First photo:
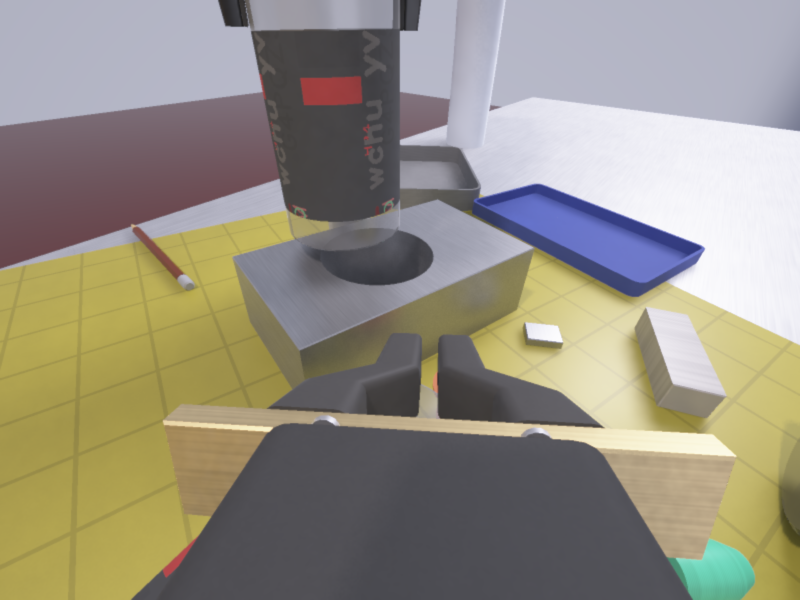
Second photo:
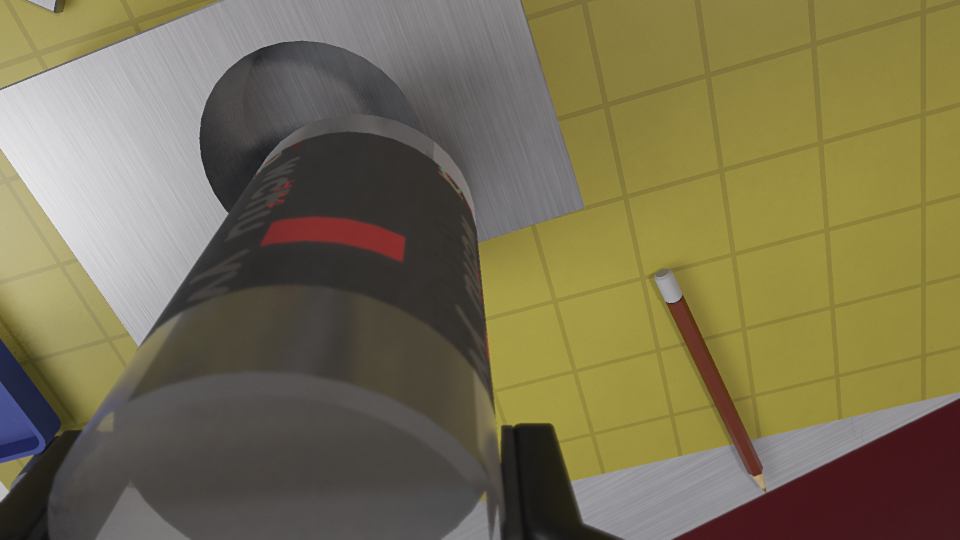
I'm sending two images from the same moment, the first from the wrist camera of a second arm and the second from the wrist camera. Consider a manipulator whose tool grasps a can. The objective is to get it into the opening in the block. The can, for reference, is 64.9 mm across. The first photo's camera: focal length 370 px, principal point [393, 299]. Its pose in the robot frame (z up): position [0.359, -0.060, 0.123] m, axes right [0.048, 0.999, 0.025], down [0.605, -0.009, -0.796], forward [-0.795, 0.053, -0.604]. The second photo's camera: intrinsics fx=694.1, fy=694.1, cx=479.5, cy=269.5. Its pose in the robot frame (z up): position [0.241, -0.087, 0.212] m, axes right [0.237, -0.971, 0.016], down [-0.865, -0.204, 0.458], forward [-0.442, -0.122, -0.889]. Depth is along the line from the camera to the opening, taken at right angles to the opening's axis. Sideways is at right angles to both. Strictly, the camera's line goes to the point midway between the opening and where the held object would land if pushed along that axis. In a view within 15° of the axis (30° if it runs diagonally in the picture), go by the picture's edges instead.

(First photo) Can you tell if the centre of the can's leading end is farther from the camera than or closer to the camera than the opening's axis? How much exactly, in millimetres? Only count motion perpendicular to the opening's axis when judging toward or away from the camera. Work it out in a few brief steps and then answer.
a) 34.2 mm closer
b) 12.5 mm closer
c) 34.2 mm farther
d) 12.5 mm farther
The first photo: leading end at [345, 226], opening at [377, 253]
The second photo: leading end at [364, 221], opening at [314, 157]
Let g be the gap along the axis, d the offset away from the first photo's camera, and s the offset to the right in the first photo
s ≈ -18.2 mm
In the first photo it looks 16.0 mm out along the axis: 0.87 g + 0.5 d + 0.02 s = 16.0
In the second photo it looks 8.0 mm out along the axis: 0.37 g + 0.85 d + 0.38 s = 8.0
Solving: g = 11.6 mm, d = 12.5 mm
So: d

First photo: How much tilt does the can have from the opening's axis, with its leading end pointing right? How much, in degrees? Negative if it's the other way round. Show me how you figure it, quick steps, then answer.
Leading end at [345, 226]
50 mm back along its center line: [337, 137]
If it were straight, that would be at [340, 137]
The difference has a component of 3.4 px left
At about 1.95 px/mm, that's 3.4 / 1.95 = 1.7 mm
Its rear end leans asin(1.7 / 50) = 2° that way, so its leading end points right
So: +2

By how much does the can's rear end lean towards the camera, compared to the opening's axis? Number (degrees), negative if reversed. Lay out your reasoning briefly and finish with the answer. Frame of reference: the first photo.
If it were straight, the can would be seen about 64° from end-on
It's seen about 65° from end-on
Its rear end leans 65 - 64 = 1° farther from the camera, so its leading end points closer to the camera
So: -1

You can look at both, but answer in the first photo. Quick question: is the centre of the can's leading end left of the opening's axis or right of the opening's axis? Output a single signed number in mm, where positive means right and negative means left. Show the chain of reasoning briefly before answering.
Leading end at [345, 226], opening at [377, 253]
Gap along the axis ≈ 11.8 mm
Pushed straight in, it lands at [346, 243]
Its miss has a component of 30.2 px left
Scale that way ≈ 1.66 px/mm
Offset = 30.2 / 1.66 = 18.2 mm
So: -18.2
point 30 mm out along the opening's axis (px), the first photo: [377, 205]
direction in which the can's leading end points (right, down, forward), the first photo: [0.01, 0.80, 0.60]
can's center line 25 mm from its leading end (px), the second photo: [355, 260]
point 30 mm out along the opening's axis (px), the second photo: [291, 193]
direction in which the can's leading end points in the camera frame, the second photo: [-0.05, -0.47, 0.88]
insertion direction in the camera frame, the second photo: [-0.02, -0.46, 0.89]
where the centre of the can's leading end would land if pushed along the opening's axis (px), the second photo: [369, 206]

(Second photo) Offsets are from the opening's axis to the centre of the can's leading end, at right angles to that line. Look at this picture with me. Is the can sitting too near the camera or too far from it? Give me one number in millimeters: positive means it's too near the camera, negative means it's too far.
-6.7 mm
